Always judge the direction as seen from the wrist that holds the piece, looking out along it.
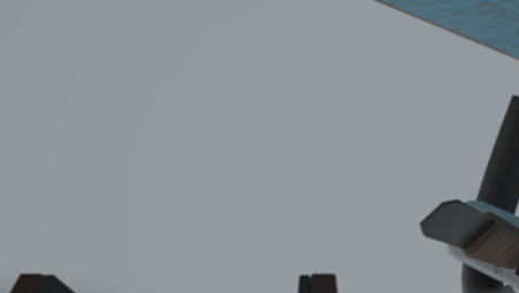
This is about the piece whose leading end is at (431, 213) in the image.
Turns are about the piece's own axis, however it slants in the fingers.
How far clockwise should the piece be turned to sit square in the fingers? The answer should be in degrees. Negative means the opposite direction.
25
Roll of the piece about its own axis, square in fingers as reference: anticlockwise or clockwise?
Anticlockwise
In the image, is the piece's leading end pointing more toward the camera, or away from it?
Toward
